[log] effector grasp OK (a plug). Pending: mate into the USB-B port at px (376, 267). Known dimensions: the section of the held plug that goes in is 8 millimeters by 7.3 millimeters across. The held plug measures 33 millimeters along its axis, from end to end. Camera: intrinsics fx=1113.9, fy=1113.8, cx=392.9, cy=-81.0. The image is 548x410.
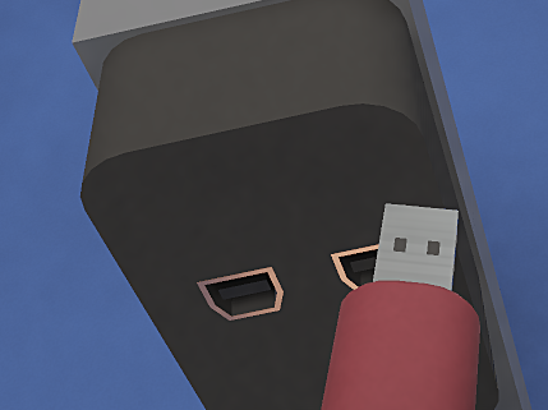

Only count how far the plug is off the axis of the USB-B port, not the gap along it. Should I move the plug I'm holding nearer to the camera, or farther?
I should move it farther.
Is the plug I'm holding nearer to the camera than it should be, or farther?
It's nearer than it should be.
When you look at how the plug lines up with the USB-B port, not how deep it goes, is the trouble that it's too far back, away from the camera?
No
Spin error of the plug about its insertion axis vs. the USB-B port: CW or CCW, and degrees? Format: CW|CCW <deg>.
CW 13
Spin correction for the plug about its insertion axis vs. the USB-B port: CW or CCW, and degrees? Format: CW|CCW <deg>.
CCW 13
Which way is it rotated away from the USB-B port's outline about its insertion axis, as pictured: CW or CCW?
CW
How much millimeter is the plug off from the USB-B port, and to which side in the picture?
5.8 mm to the right
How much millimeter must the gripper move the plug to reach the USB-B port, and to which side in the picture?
5.8 mm to the left
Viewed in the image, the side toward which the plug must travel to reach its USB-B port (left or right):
Left
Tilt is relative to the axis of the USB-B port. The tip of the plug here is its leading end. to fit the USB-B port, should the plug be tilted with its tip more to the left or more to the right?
left
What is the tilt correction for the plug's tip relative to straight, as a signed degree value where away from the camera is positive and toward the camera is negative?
-4°
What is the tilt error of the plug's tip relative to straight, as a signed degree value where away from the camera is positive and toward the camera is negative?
+4°
